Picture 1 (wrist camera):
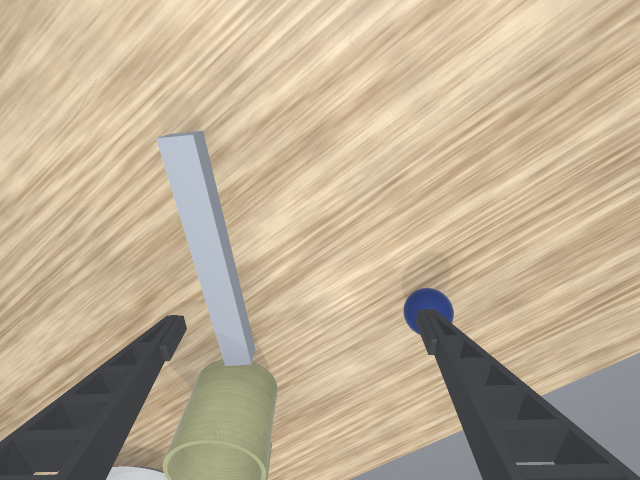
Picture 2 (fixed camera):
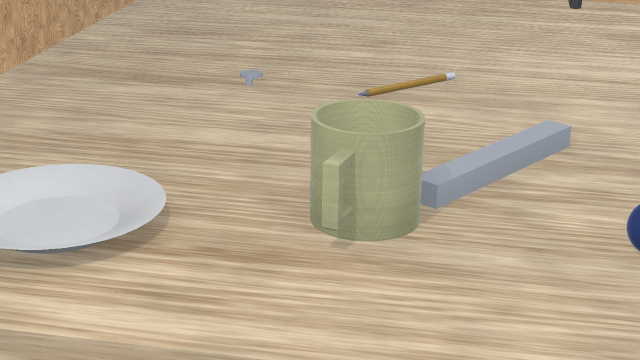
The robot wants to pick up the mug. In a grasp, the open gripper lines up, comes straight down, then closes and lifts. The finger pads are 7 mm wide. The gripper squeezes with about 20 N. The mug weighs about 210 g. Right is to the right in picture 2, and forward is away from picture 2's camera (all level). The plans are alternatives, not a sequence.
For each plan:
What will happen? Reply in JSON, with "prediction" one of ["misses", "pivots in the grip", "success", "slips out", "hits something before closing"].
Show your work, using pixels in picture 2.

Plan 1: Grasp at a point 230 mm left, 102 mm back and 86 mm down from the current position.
Open fingertips: (289, 149) and (374, 182)
Their height above the table: 52 mm
Way in: clear.
The fingers overlap it by 29 mm from their tips.
Width at the pads: 47 mm
Once gripped, the pads press on it head-on.
Weight: about 210 g
Center of mass: (363, 179), 32 mm horizontally from the middle of where it's gripped
The pads can hold that.
Answer: {"prediction": "success"}

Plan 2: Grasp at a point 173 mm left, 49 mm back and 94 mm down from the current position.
Open fingertips: (363, 136) and (448, 166)
Their height above the table: 44 mm
Way in: clear.
The fingers overlap it by 37 mm from their tips.
They meet a corner or a slope.
That's too steep for friction to hold.
Answer: {"prediction": "slips out"}

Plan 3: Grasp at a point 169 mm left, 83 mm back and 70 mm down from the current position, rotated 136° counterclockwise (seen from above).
Open fingertips: (420, 157) and (412, 117)
Their height above the table: 68 mm
Way in: clear.
The fingers overlap it by 13 mm from their tips.
They meet a corner or a slope.
That's too steep for friction to hold.
Answer: {"prediction": "slips out"}
